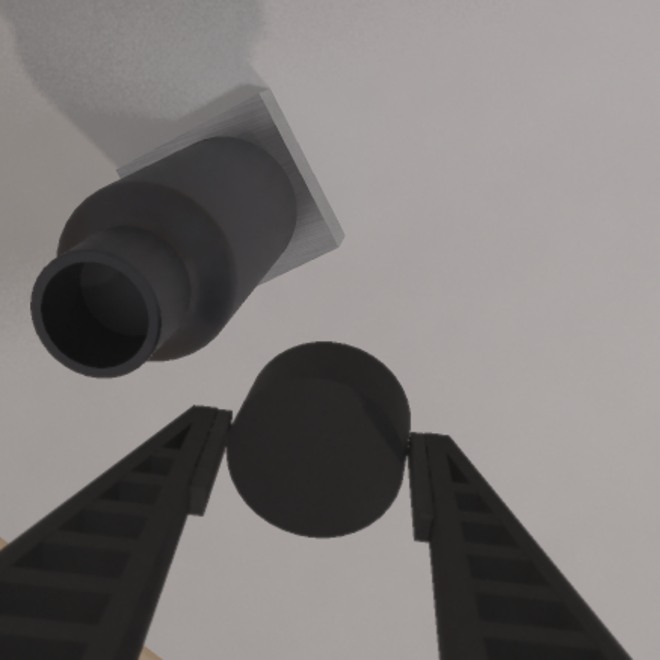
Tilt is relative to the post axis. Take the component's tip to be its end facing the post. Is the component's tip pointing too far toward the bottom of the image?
No
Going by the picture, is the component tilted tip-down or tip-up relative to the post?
tip-up
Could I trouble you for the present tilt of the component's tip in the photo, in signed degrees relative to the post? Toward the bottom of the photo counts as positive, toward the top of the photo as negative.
-2.3°
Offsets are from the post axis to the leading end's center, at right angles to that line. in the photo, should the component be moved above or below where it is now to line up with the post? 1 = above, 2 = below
1
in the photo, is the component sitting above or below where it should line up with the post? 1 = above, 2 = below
2
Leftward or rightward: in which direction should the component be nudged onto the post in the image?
Leftward
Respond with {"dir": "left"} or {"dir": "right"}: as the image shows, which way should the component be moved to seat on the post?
{"dir": "left"}
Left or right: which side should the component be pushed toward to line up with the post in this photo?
left
